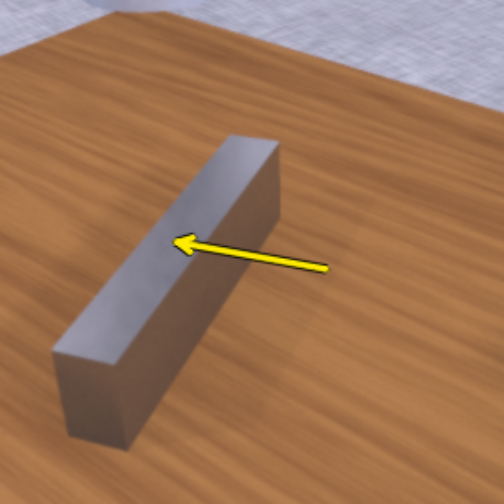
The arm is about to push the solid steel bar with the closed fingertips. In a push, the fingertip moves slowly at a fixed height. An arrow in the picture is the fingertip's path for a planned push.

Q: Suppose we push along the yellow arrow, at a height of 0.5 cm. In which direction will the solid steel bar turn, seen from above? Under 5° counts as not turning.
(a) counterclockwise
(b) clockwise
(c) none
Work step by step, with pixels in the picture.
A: The push goes from (325, 269) to (177, 242).
In the picture, it goes mostly left.
The center of mass is at (185, 272). Projected to the push's height, it's at (187, 299).
The push's line passes above the center of mass.
Pushing left, above the center of mass, turns it counterclockwise.
Answer: a
